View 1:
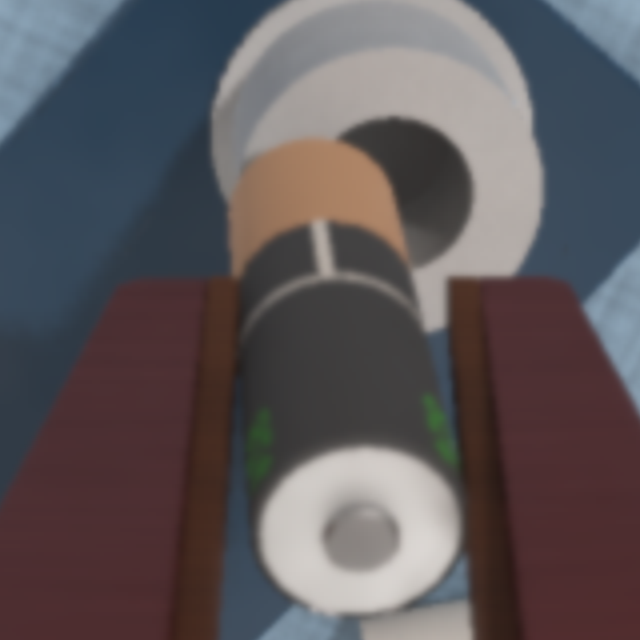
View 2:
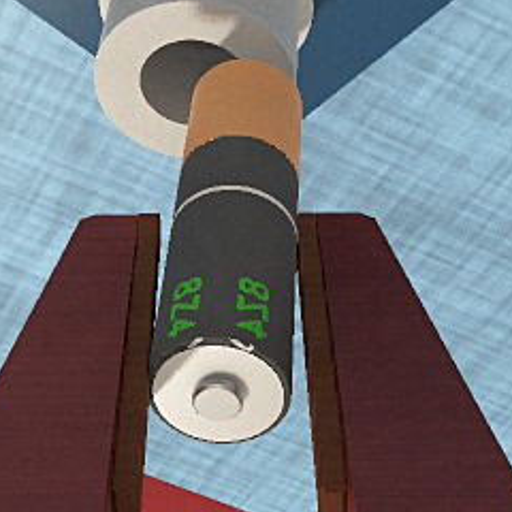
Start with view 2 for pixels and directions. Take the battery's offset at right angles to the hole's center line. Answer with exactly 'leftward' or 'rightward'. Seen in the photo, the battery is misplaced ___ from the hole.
rightward

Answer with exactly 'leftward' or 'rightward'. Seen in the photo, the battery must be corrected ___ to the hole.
leftward

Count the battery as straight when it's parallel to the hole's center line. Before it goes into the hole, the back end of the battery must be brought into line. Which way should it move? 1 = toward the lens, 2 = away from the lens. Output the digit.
2

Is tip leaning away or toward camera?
away

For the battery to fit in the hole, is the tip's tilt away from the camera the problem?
Yes

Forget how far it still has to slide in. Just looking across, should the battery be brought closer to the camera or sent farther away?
farther away
